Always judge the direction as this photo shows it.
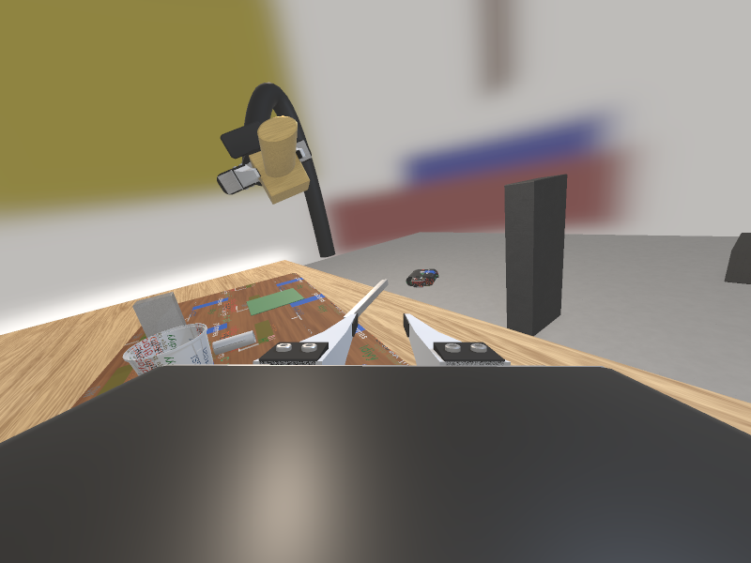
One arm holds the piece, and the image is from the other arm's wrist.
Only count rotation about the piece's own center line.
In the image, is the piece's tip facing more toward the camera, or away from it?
Toward
